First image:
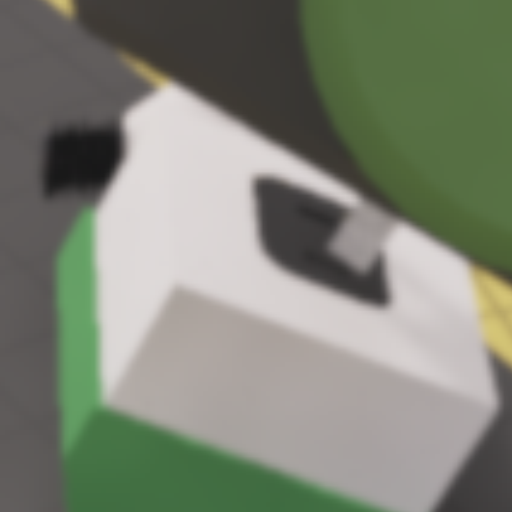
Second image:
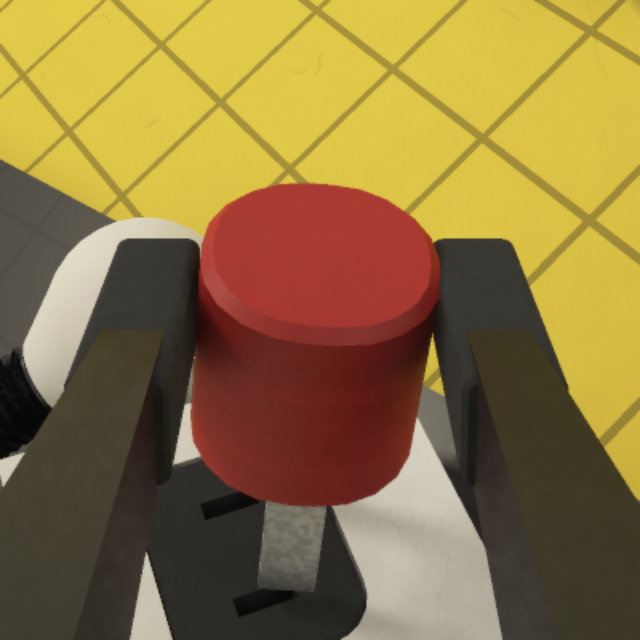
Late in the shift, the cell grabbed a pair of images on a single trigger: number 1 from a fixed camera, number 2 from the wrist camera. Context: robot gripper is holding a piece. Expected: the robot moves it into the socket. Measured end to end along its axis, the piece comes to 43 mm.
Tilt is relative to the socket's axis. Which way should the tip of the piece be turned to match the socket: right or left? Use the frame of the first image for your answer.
Right
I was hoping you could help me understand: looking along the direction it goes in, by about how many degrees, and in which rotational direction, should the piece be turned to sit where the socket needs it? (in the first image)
20° counterclockwise
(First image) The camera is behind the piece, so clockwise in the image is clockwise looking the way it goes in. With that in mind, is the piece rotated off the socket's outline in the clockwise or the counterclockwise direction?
It's rotated off in the clockwise direction.
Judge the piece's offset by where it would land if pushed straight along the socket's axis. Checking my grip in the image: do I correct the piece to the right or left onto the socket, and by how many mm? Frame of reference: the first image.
Left, 4.4 mm
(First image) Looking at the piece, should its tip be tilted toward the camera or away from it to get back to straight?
away
